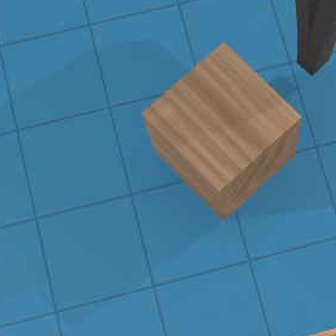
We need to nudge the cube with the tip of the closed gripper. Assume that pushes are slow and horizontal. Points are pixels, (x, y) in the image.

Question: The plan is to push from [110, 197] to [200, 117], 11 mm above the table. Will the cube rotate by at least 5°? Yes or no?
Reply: Yes
